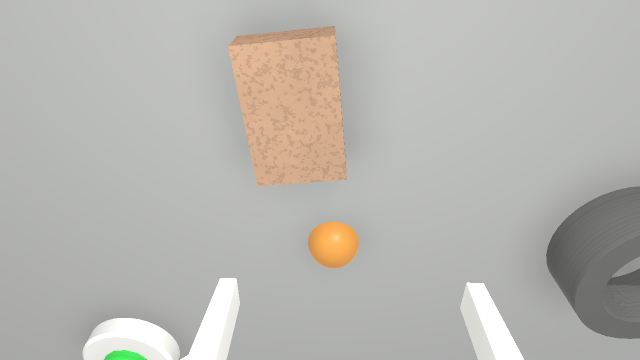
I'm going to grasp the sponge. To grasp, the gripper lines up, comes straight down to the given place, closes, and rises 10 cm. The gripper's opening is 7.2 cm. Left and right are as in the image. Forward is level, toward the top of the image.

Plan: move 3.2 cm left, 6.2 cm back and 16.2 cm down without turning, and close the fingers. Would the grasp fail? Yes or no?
Yes
